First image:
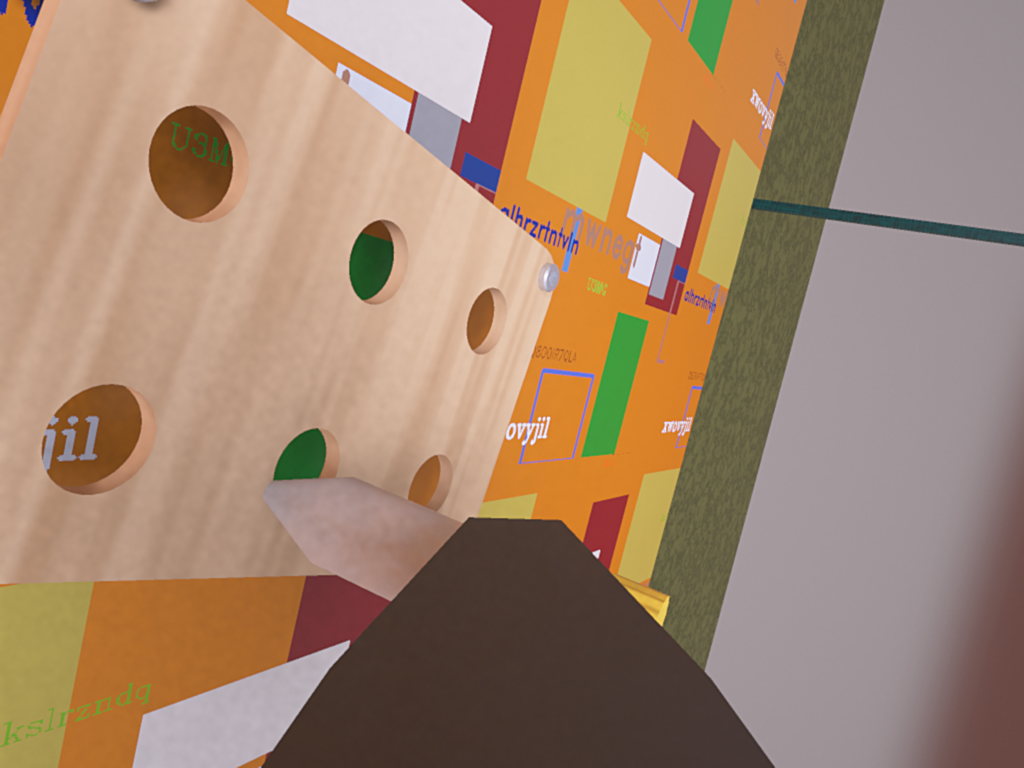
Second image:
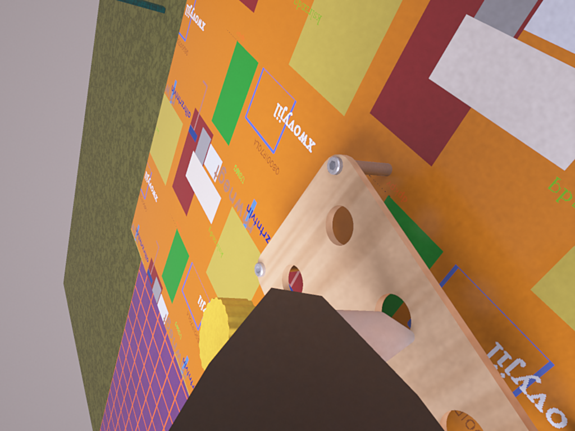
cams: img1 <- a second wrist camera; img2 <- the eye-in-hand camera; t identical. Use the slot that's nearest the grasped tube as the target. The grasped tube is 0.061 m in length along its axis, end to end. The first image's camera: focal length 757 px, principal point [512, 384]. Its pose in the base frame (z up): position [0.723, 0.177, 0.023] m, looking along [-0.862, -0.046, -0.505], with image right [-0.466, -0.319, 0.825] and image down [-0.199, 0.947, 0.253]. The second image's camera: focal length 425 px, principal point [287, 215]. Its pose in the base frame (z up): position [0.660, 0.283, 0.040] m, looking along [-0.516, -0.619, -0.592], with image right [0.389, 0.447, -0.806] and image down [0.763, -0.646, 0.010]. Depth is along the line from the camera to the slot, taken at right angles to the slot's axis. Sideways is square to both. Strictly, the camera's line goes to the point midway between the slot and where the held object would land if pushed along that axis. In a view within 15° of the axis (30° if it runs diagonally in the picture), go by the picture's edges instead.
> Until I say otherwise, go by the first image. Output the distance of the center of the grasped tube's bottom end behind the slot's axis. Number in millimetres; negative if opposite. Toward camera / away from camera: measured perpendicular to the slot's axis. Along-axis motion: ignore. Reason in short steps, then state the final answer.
The first image: tip at [271, 491], slot at [307, 469]
The second image: tip at [410, 336], slot at [392, 316]
Let g be the gap along the axis, d the offset away from the first image's camera, and s the offset downward in the first image
s ≈ 5.4 mm
In the first image it looks -3.5 mm out along the axis: 0.74 g + 0.67 d - 0.02 s = -3.5
In the second image it looks 6.5 mm across the axis (down is positive): -0.99 d - 0.12 s = 6.5
Solving: g = 2.0 mm, d = -7.2 mm
Final answer: -7.2
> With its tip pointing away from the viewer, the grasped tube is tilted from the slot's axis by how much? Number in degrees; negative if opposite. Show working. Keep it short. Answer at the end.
If it were straight, the grasped tube would be seen about 46° from end-on
It's seen about 57° from end-on
Its rear end leans 57 - 46 = 11° away from the viewer, so its tip points toward the viewer
Final answer: -11
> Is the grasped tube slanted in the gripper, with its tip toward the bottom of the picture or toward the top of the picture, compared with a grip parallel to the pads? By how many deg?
8 deg up
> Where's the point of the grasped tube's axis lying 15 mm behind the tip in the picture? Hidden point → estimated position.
[350, 527]
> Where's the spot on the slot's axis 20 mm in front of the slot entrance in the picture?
[398, 510]
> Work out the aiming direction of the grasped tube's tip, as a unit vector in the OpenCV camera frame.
[-0.89, -0.30, 0.34]
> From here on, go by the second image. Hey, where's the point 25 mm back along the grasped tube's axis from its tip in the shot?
[342, 336]
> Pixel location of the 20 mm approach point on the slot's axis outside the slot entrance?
[345, 327]
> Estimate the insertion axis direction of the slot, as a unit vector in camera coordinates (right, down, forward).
[0.81, -0.01, 0.59]
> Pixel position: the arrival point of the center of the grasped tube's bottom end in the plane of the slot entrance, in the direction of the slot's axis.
[414, 335]
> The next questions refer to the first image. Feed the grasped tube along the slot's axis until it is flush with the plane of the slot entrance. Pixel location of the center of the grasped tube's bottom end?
[262, 487]
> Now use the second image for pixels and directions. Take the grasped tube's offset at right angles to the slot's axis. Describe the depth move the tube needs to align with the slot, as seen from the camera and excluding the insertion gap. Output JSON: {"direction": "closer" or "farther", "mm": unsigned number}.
{"direction": "farther", "mm": 6.1}
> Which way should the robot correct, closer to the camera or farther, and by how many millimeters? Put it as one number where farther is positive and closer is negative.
+6.1 mm
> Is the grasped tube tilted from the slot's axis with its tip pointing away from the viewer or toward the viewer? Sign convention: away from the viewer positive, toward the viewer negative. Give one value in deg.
-2
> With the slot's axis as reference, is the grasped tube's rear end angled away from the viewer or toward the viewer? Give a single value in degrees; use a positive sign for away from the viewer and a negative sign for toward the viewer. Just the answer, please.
2
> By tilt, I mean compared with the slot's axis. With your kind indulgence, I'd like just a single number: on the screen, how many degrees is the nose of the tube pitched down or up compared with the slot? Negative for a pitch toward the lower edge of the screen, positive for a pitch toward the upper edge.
-10°
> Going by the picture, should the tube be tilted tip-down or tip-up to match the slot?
tip-up
